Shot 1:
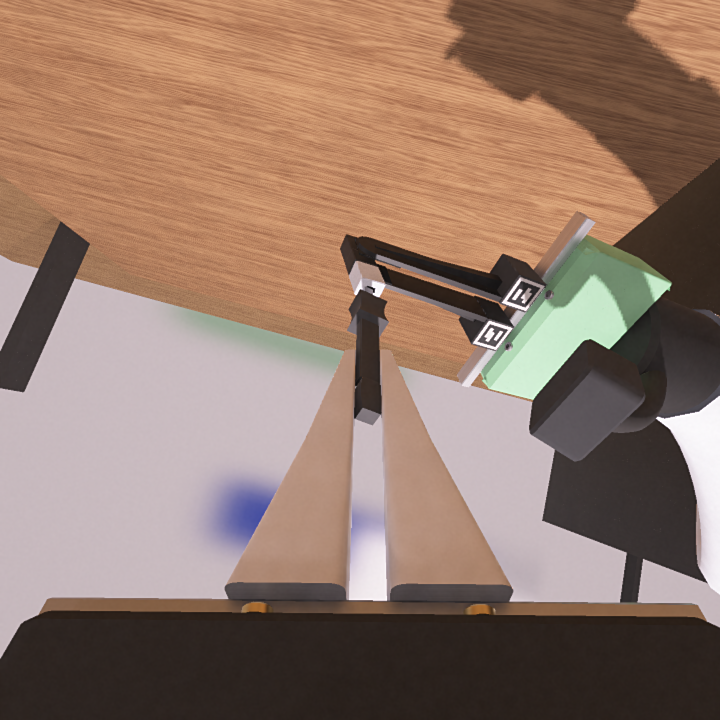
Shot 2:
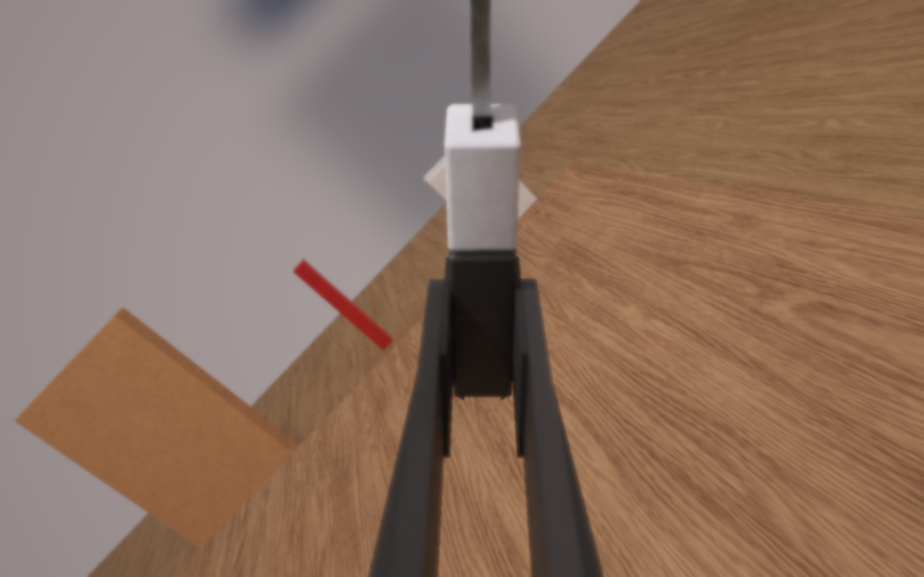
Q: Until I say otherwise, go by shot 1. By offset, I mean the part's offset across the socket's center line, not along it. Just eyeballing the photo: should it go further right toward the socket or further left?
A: It should go further right.

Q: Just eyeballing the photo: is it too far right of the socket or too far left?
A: It's too far left.

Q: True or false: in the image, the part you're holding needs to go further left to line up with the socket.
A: False

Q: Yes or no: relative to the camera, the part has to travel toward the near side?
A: No

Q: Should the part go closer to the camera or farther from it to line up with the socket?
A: Farther

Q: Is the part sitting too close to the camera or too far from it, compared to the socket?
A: Too close

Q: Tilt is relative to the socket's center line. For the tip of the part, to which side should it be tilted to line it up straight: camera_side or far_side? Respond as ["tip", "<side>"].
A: ["tip", "camera_side"]

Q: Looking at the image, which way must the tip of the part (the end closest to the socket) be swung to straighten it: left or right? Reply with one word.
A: left

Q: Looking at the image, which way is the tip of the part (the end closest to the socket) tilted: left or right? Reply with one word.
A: right

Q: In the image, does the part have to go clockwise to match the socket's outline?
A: No.

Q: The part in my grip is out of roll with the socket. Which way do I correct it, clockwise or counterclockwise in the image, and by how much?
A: Counterclockwise, by 3.4°.
